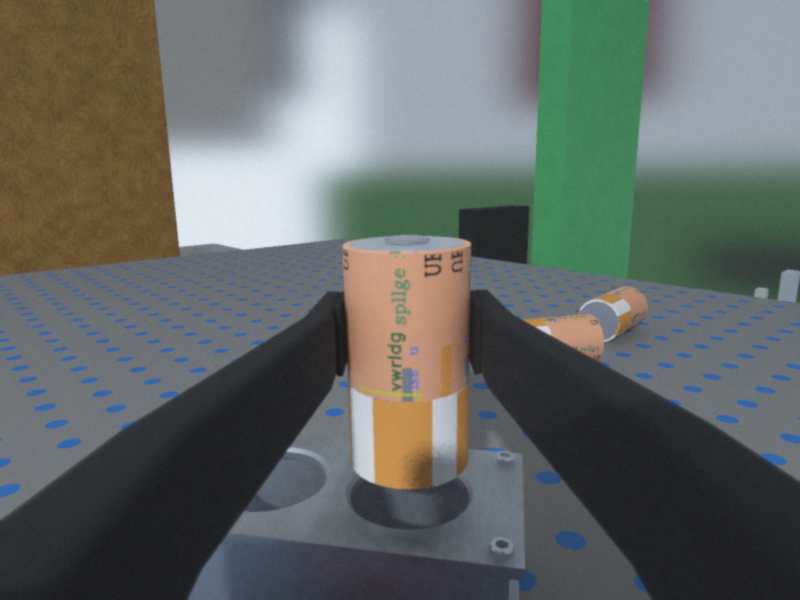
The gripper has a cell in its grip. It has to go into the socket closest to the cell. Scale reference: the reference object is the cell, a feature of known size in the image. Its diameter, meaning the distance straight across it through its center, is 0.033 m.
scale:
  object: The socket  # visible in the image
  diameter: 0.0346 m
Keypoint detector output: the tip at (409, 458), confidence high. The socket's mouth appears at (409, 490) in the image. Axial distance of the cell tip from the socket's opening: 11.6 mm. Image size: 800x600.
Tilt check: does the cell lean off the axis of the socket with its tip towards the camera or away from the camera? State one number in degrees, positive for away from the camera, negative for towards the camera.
0

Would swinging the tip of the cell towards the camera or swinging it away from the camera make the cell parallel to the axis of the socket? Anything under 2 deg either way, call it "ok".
ok

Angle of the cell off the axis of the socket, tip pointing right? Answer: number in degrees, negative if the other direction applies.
0

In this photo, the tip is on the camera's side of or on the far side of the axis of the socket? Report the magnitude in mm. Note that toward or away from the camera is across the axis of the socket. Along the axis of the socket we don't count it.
2.4 mm to the camera's side

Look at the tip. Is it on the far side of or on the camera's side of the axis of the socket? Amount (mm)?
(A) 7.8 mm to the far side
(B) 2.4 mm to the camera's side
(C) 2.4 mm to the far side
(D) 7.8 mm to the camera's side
B

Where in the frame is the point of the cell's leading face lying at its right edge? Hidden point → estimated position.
(467, 457)

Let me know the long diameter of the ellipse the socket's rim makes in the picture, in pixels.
119

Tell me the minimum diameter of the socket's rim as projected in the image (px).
66

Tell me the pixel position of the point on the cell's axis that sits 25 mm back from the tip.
(408, 374)

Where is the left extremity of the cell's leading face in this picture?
(351, 458)

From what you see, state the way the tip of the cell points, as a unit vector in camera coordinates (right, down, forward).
[0.02, 0.97, 0.23]
